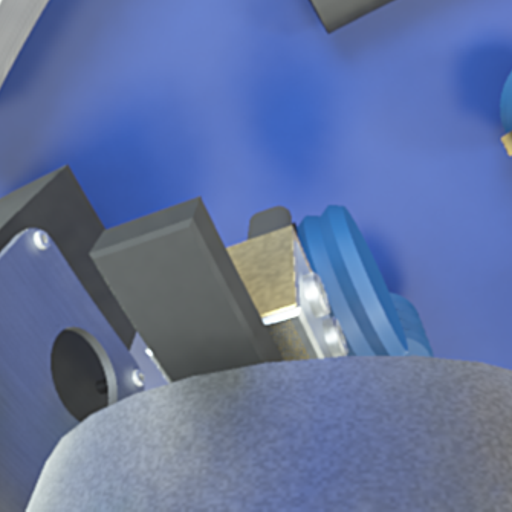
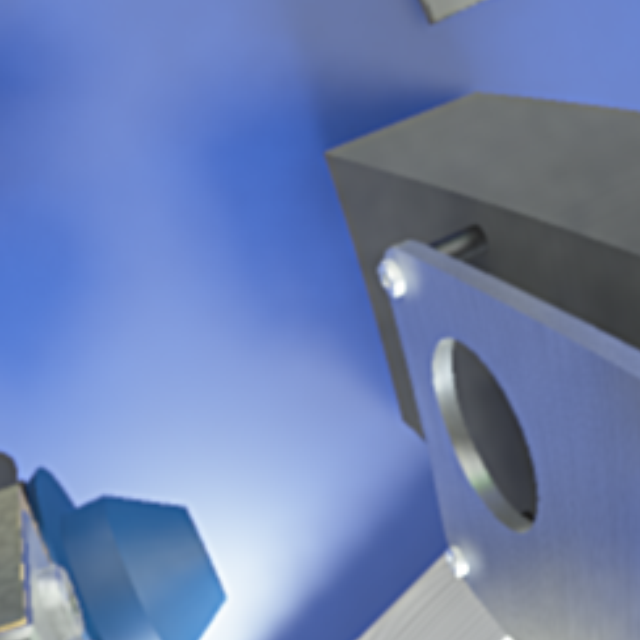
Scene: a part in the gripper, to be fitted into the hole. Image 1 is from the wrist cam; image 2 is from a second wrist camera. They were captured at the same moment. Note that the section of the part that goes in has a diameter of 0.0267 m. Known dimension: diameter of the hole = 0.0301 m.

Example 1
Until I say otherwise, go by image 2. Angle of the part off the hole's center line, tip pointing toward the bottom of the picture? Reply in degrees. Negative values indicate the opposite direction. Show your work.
Tip at (207, 552)
10 mm back along its center line: (141, 582)
If it were straight, that would be at (139, 579)
The difference has a component of 3.6 px toward the bottom of the picture
At about 7.14 px/mm, that's 3.6 / 7.14 = 0.5 mm
Its back end leans asin(0.5 / 10) = 3° that way, so its tip points toward the top of the picture
Answer: -3
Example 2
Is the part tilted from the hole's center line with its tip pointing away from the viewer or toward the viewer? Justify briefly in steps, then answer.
If it were straight, the part would be seen about 89° from end-on
It's seen about 91° from end-on
Its back end leans 91 - 89 = 2° away from the viewer, so its tip points toward the viewer
Answer: toward
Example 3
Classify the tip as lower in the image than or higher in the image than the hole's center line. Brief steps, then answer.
Tip at (207, 552), hole at (483, 436)
Gap along the axis ≈ 43.1 mm
Pushed straight in, it lands at (481, 429)
Its miss has a component of 7.1 px toward the top of the picture
Scale that way ≈ 6.97 px/mm
Offset = 7.1 / 6.97 = 1.0 mm
Answer: higher
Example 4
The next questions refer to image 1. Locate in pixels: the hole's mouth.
(85, 376)
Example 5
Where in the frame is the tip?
(219, 342)
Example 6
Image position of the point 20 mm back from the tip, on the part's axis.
(290, 315)
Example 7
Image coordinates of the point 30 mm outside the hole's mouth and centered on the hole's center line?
(173, 352)
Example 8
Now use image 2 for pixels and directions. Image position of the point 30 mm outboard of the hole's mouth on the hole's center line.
(296, 522)
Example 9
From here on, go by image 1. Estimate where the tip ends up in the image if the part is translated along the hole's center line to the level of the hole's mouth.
(88, 379)
